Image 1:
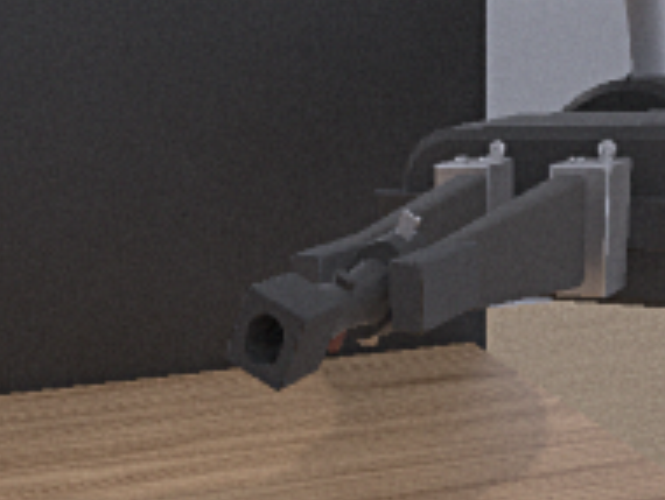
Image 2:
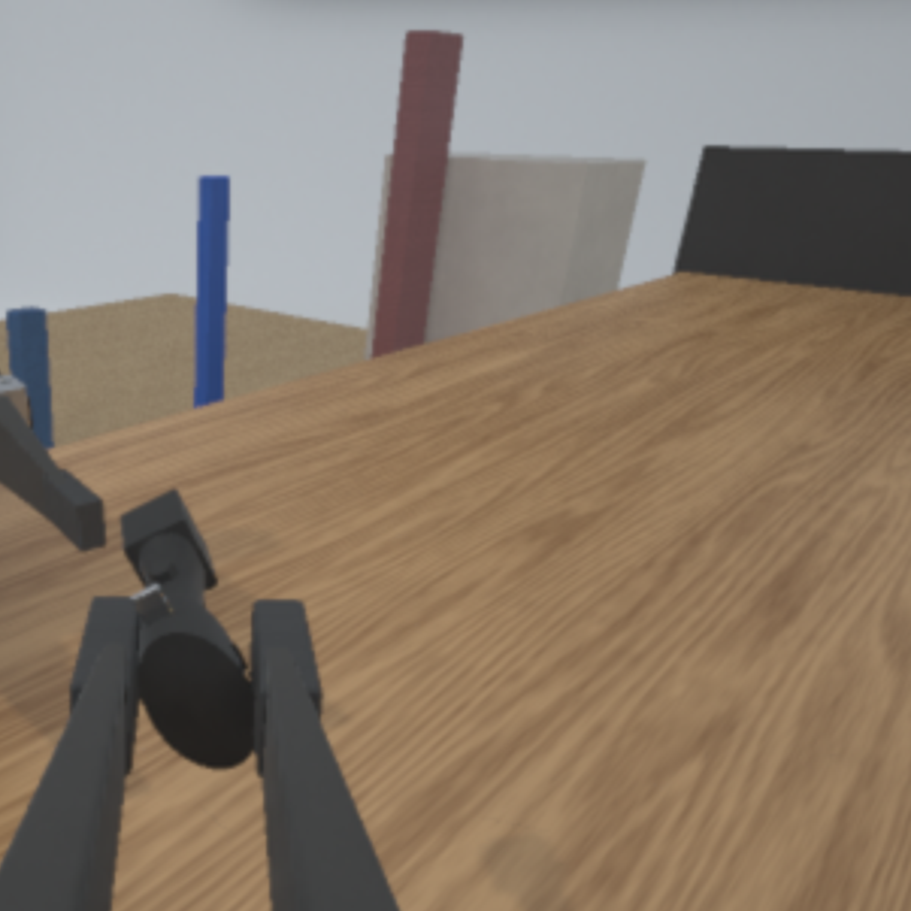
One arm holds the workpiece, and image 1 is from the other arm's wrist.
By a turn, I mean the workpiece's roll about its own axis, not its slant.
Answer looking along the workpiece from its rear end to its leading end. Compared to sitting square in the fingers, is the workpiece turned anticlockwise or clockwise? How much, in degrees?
26 degrees anticlockwise

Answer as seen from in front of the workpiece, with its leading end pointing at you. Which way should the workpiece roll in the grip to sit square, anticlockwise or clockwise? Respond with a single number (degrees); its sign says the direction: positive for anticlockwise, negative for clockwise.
26

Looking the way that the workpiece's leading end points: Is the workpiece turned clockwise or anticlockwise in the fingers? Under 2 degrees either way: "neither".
anticlockwise

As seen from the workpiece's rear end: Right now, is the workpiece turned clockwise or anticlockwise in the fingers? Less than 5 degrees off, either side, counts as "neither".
anticlockwise
